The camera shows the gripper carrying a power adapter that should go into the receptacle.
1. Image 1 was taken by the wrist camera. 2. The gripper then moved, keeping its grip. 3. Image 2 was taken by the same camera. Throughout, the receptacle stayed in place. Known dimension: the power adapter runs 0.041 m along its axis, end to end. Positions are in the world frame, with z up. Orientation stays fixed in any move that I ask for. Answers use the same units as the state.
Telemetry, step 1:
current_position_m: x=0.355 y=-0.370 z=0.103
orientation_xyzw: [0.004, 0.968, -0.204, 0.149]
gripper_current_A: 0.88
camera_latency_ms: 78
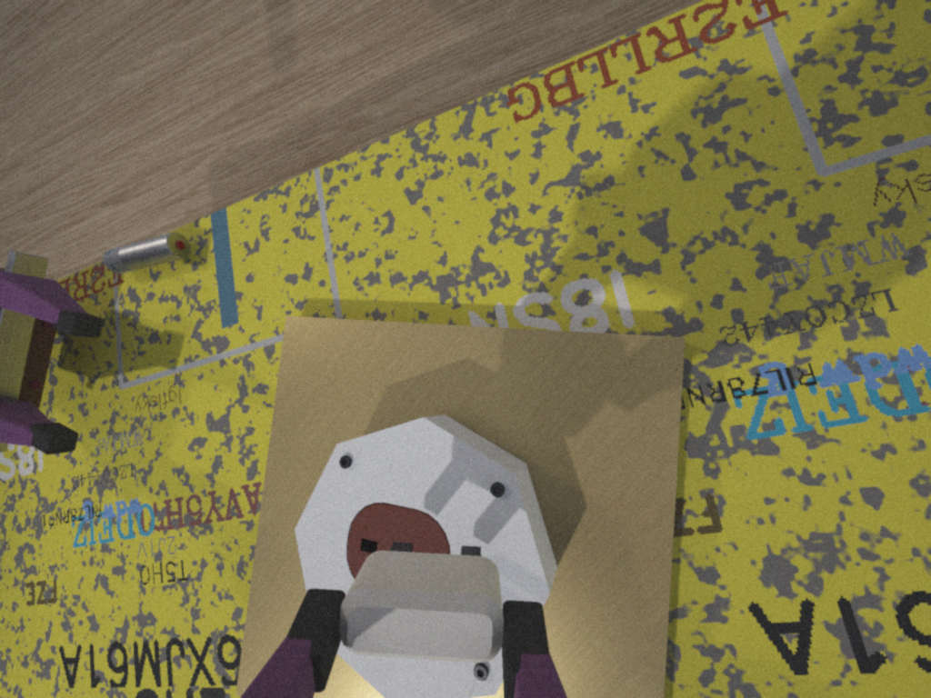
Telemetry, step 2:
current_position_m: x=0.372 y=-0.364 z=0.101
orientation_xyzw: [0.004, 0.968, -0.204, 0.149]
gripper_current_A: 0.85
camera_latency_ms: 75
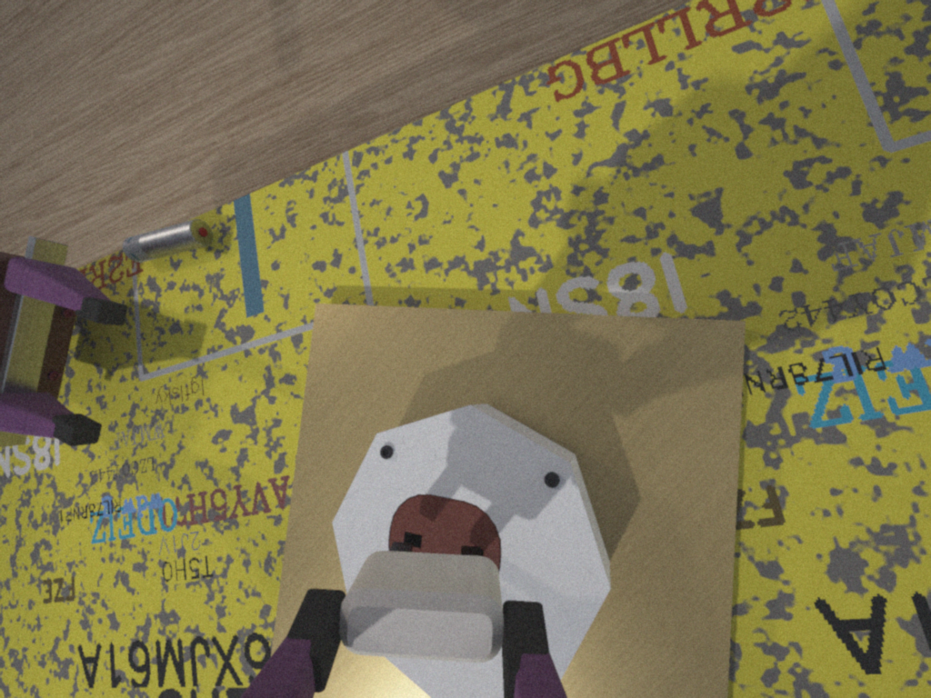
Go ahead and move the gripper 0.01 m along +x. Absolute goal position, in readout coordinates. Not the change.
x=0.382 y=-0.364 z=0.101
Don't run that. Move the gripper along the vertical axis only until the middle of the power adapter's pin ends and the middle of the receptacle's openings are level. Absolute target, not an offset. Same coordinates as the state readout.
x=0.372 y=-0.364 z=0.095
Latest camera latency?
75 ms
